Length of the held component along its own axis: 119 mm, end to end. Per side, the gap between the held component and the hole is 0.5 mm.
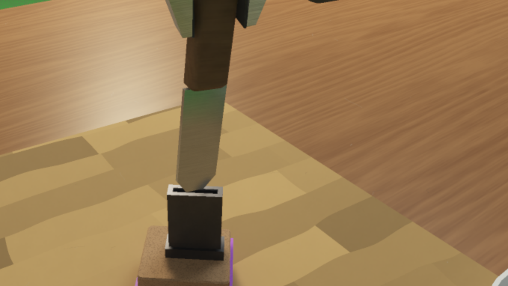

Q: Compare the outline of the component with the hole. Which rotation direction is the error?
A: Counterclockwise
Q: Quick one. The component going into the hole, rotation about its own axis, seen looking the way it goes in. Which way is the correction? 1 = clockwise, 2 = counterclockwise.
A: 1
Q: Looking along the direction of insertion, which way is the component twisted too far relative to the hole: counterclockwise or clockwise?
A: counterclockwise
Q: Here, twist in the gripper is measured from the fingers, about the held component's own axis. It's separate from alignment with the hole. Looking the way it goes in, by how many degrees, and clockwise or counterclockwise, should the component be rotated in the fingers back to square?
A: It should be rotated 9.4° clockwise back to square.
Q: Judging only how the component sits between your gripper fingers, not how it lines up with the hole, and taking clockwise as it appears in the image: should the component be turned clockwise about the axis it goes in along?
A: Yes
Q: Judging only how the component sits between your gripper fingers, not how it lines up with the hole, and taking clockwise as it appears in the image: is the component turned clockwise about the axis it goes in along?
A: No
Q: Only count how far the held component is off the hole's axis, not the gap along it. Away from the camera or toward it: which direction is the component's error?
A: Toward the camera.
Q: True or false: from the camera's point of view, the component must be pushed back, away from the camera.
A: True
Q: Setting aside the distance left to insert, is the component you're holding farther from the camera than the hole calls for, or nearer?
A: Nearer
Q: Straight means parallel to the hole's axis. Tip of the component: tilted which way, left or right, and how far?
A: 4.8° to the left
